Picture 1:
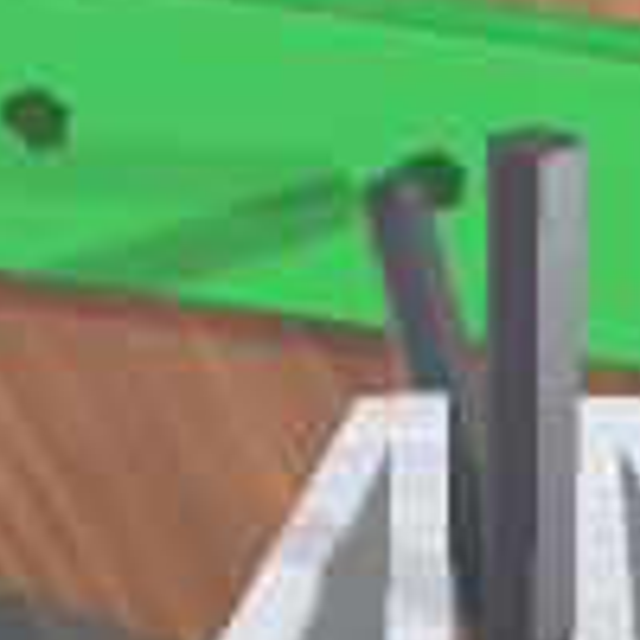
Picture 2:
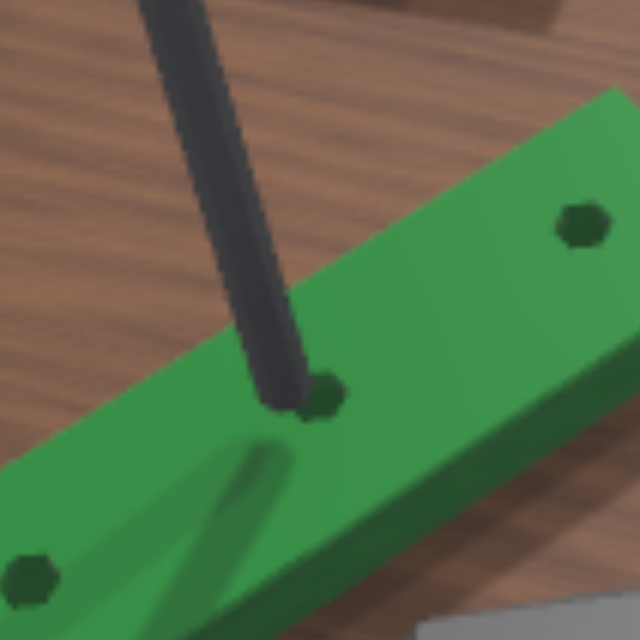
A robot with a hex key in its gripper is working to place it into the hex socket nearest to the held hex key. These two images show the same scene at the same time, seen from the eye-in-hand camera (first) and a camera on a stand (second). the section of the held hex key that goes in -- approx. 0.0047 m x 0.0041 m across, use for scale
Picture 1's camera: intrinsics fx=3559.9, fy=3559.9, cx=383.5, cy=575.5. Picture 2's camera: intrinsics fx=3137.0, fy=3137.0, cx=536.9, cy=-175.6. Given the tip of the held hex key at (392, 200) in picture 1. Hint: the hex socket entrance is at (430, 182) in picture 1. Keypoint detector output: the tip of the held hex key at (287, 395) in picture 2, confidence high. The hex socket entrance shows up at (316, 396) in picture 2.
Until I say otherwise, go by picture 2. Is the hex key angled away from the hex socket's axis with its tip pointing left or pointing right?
right
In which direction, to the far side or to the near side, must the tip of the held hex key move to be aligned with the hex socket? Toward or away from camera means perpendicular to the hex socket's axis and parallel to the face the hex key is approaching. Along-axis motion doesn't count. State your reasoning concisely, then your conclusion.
Picture 2: tip at (287, 395), hex socket at (316, 396)
Picture 1: tip at (392, 200), hex socket at (430, 182)
Let g be the gap along the axis, d the offset away from picture 2's camera, and s the offset to the right in picture 2
s ≈ -2.3 mm
In picture 2 it looks 0.6 mm out along the axis: 0.58 g + 0.82 d + 0.01 s = 0.6
In picture 1 it looks 1.1 mm out along the axis: 0.46 g - 0.73 d + 0.5 s = 1.1
Solving: g = 2.9 mm, d = -1.3 mm
Final answer: far side
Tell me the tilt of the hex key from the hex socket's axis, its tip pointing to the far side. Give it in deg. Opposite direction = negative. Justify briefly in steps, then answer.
Tip at (287, 395)
30 mm back along its center line: (205, 121)
If it were straight, that would be at (231, 169)
The difference has a component of 57.3 px to the far side
At about 10.07 px/mm, that's 57.3 / 10.07 = 5.7 mm
Its back end leans asin(5.7 / 30) = 11° that way, so its tip points to the near side
Final answer: -11
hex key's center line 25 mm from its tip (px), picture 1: (425, 321)
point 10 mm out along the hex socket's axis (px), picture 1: (433, 252)
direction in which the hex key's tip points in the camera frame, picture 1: [-0.08, -0.40, 0.91]
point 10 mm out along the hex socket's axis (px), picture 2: (300, 325)
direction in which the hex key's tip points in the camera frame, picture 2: [0.16, 0.81, 0.57]
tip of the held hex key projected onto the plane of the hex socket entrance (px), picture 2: (292, 415)
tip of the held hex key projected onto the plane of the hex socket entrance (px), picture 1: (392, 180)
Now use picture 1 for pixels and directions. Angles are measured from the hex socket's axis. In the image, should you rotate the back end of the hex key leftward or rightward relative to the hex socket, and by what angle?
Leftward, 4°
